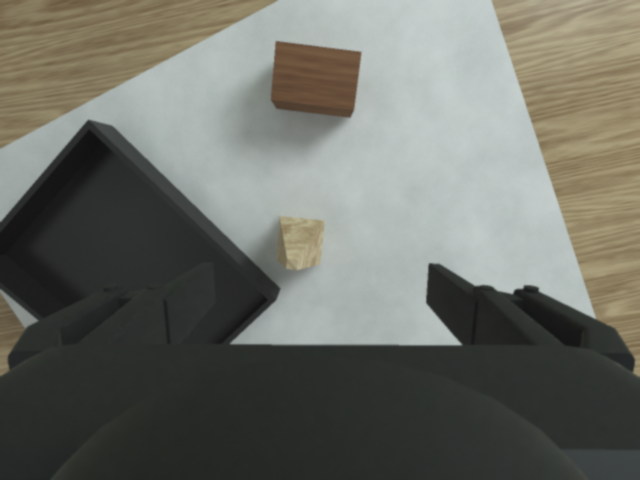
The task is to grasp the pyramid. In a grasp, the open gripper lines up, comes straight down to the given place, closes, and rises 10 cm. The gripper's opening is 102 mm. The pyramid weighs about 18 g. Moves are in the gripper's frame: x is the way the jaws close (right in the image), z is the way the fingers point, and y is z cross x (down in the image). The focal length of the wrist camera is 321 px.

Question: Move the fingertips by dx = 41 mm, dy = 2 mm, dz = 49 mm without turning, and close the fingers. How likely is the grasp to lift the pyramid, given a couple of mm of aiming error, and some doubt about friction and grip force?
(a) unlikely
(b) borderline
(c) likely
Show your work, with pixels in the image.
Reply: Open fingertips: [305, 262] and [467, 262]
Their height above the table: 36 mm
Way in: a finger hits the pyramid at [298, 259].
Answer: a

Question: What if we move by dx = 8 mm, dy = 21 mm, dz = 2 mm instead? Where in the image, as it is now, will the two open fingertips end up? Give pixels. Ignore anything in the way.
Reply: [233, 321] and [438, 322]

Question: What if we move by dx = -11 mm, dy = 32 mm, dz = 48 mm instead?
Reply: [224, 306] and [382, 306]
